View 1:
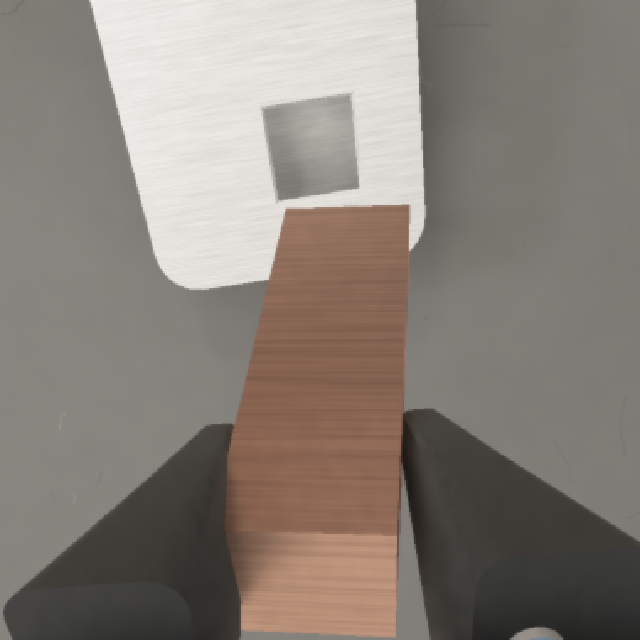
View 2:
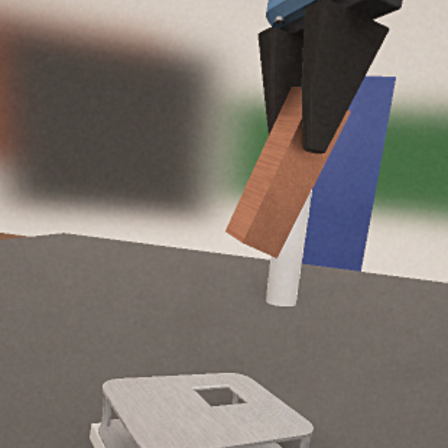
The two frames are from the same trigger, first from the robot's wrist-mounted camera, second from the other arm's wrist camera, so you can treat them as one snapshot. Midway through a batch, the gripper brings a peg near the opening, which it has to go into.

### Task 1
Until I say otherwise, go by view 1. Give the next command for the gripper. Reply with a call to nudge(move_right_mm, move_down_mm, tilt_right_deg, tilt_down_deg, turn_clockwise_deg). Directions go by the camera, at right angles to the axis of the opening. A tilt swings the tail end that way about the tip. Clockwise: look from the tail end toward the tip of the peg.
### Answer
nudge(-4.8, -4.9, 7, -15, -4)
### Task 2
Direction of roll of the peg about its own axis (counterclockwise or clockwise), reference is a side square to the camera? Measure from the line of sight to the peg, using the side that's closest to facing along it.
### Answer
Counterclockwise
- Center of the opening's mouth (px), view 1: [313, 150]
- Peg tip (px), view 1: [349, 263]
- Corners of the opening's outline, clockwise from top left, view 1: [264, 110], [351, 95], [359, 189], [278, 202]
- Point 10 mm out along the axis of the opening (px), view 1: [314, 158]
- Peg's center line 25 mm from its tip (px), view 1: [340, 340]
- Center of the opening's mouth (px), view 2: [220, 394]
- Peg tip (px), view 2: [250, 244]
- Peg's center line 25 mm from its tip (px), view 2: [271, 201]
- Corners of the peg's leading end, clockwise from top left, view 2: [224, 231], [257, 246], [277, 258], [242, 243]
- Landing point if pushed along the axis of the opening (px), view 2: [225, 391]
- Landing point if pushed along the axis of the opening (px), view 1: [330, 169]
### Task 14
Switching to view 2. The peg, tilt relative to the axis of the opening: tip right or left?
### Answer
Left
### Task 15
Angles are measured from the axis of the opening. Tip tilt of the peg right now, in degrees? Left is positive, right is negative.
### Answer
+16°
